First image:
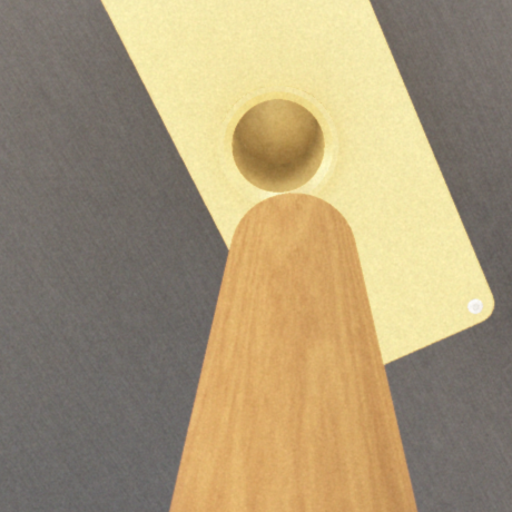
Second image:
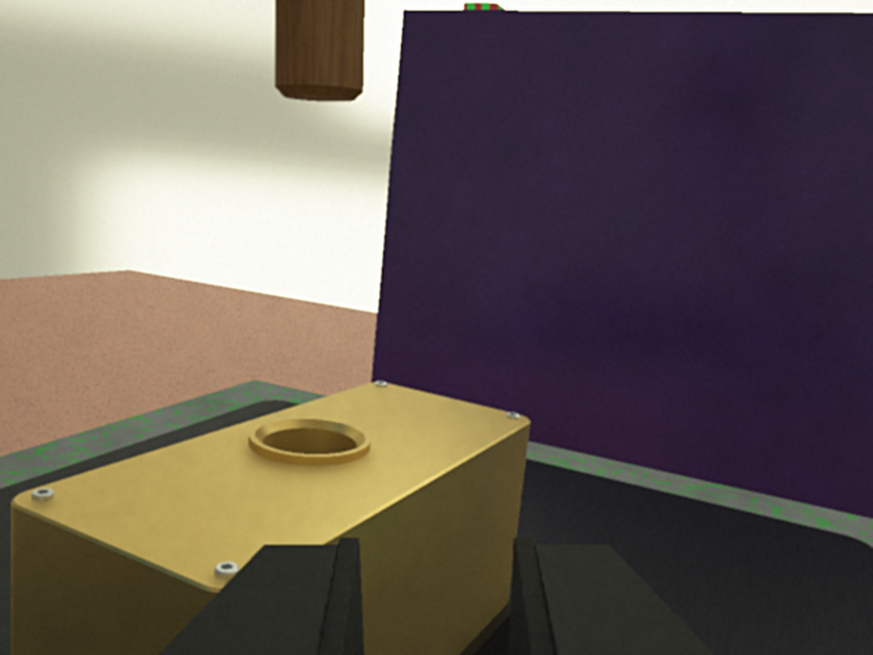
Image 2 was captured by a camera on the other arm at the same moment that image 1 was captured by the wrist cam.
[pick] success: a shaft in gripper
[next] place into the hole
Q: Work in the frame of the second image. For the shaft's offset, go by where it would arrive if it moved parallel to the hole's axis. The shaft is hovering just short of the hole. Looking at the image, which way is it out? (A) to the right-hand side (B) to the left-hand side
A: B
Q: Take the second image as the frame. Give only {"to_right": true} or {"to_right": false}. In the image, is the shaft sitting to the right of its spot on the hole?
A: {"to_right": false}
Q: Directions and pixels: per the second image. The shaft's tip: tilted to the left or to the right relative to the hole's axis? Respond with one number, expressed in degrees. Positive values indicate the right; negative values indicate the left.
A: +3
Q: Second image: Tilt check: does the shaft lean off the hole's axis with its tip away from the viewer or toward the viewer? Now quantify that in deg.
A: 0°
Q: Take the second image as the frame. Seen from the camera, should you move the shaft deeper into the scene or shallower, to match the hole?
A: Deeper
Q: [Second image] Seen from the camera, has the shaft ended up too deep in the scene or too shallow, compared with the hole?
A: Too shallow
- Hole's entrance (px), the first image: [278, 147]
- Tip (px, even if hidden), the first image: [293, 250]
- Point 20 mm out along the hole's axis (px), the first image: [279, 159]
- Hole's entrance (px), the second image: [310, 435]
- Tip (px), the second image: [319, 98]
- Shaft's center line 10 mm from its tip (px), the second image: [320, 53]
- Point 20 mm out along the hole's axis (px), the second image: [316, 359]
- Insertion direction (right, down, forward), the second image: [-0.10, 0.98, 0.18]
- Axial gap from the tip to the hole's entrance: 83 mm
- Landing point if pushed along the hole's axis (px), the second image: [296, 439]
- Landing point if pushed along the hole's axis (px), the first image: [285, 167]
